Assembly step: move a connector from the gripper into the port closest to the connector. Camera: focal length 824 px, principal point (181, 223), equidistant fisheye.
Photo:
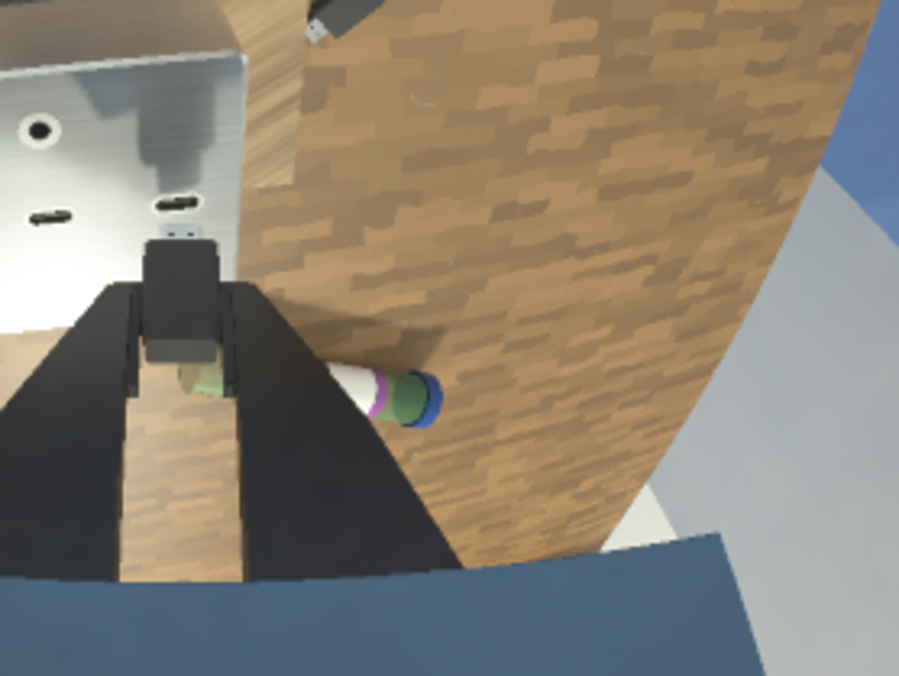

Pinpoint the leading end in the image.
(181, 227)
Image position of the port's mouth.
(177, 203)
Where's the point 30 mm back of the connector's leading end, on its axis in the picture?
(181, 345)
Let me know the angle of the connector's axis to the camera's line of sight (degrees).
43 deg
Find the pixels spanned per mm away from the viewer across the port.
3.9
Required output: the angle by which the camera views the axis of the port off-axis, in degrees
40 deg
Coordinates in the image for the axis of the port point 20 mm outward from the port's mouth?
(195, 272)
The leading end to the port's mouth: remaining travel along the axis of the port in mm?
4.5 mm
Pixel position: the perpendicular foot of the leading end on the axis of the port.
(181, 218)
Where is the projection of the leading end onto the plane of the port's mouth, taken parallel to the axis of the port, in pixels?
(177, 212)
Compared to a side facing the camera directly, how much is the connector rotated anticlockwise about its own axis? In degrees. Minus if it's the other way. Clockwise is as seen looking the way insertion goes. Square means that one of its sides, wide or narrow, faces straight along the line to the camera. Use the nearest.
0
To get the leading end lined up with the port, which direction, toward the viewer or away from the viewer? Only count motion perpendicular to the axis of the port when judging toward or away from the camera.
toward
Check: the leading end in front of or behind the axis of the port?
behind
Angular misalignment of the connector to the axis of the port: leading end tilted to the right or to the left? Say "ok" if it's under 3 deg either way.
right
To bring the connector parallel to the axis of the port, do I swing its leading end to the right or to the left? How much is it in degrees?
left, 10 deg
